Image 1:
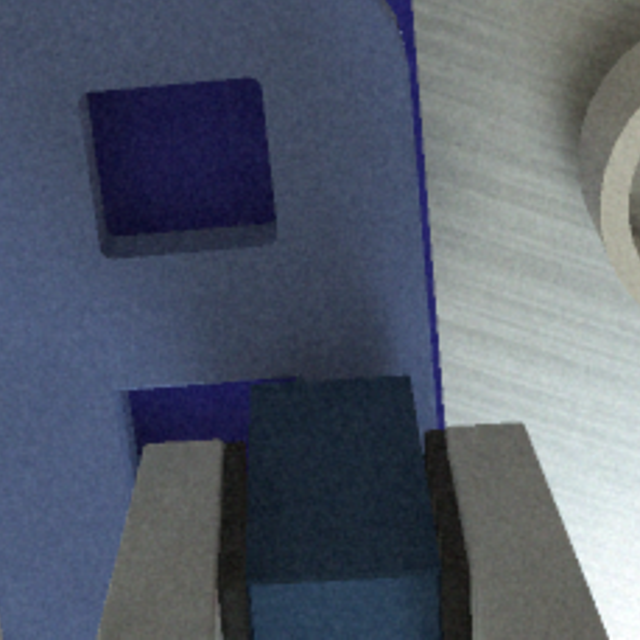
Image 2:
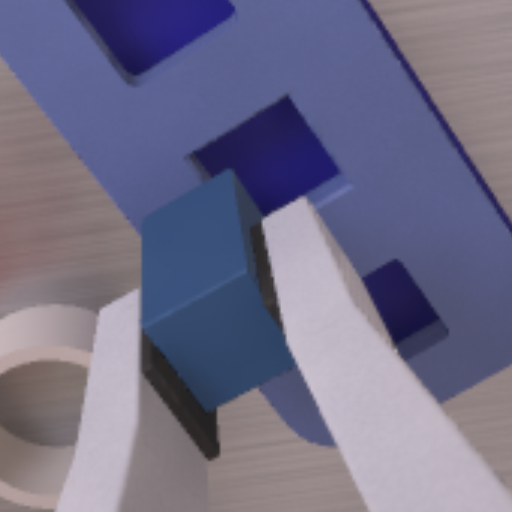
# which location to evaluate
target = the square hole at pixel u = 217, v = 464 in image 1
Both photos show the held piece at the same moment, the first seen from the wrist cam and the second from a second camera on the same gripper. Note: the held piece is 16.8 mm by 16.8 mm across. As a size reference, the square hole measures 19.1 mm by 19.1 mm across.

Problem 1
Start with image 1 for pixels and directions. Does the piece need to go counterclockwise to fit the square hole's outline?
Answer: Yes

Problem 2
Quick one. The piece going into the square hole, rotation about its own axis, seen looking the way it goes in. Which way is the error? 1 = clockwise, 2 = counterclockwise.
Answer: 1

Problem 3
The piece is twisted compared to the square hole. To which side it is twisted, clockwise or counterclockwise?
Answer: Clockwise

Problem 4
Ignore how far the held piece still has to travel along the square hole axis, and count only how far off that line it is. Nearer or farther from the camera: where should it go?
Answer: farther

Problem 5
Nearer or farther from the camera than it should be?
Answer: nearer

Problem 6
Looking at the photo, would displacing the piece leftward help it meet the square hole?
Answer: Yes

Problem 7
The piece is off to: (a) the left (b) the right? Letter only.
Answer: b

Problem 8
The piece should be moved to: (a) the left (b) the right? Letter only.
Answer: a
